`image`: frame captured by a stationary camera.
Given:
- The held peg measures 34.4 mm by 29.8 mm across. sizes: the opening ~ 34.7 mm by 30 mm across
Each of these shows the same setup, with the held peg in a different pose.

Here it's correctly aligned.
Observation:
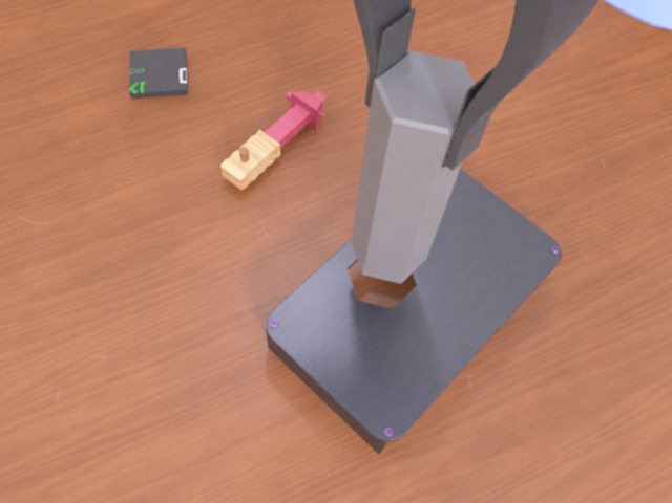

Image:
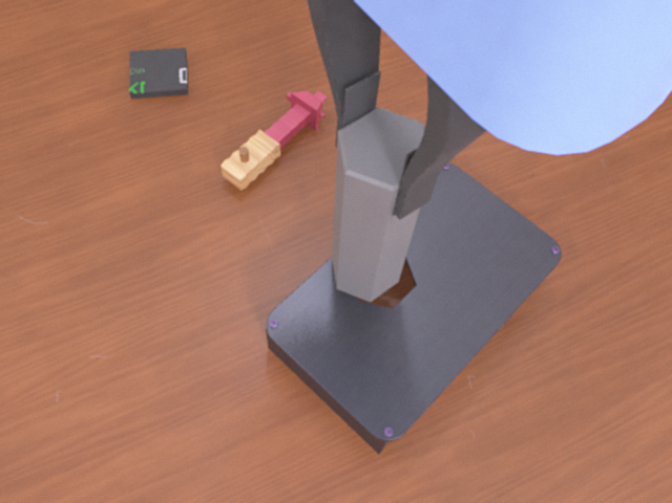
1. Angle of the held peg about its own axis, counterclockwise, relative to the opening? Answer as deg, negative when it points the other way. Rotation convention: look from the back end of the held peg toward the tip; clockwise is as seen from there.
-8.7
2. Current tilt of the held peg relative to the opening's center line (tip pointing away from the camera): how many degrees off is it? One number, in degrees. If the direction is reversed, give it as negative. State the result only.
3.2
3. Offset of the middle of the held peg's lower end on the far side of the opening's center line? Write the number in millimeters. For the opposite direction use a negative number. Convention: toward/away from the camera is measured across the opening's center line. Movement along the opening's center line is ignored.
1.2
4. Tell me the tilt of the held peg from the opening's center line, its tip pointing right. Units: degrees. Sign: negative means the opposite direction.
0.6
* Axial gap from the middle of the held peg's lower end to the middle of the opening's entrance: 0.9 mm

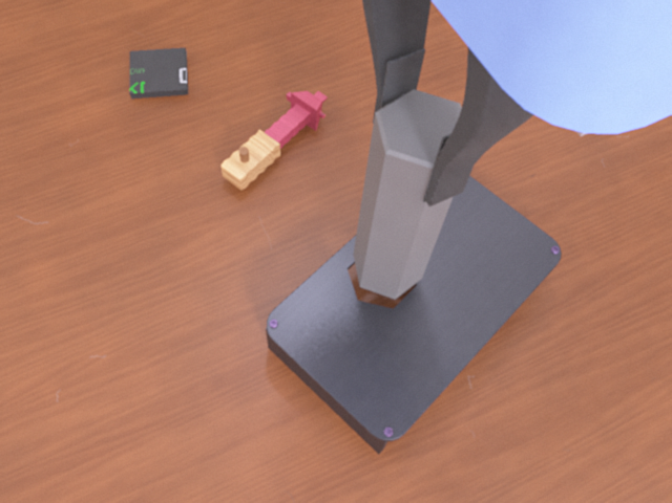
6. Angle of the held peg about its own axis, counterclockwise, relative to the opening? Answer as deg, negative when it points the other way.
-6.6
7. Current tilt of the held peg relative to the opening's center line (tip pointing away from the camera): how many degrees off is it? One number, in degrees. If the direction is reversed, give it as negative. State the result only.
0.0
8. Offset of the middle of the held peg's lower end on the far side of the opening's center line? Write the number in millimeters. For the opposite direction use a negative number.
2.1
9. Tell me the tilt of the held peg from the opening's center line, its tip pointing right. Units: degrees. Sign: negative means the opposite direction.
0.0
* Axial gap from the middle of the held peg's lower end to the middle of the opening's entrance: 6.9 mm
